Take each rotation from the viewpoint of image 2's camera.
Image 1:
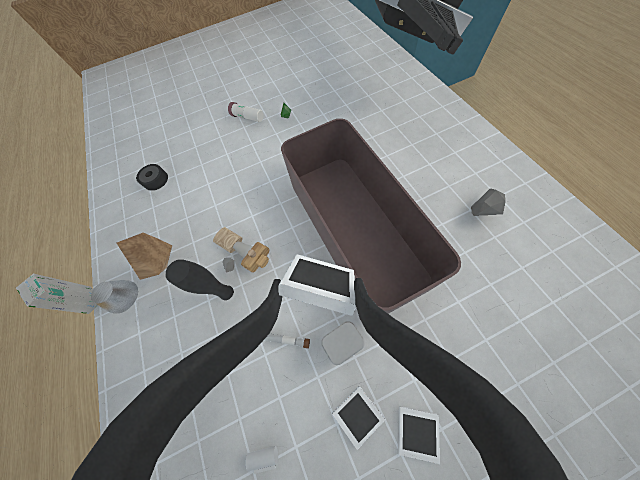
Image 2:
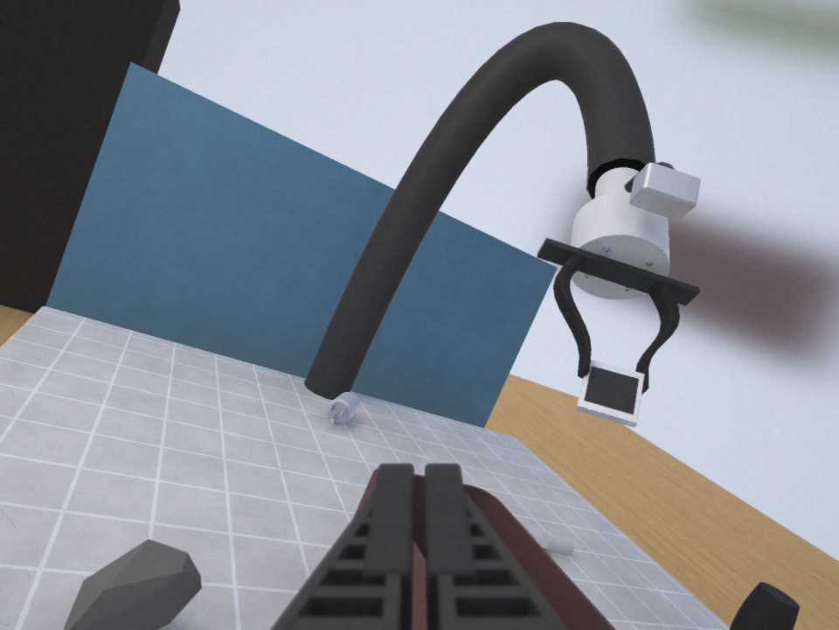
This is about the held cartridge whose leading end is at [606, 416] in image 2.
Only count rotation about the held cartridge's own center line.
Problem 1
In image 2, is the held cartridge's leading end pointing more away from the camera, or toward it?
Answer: toward

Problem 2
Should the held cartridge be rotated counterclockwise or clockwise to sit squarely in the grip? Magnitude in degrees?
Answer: 15° clockwise
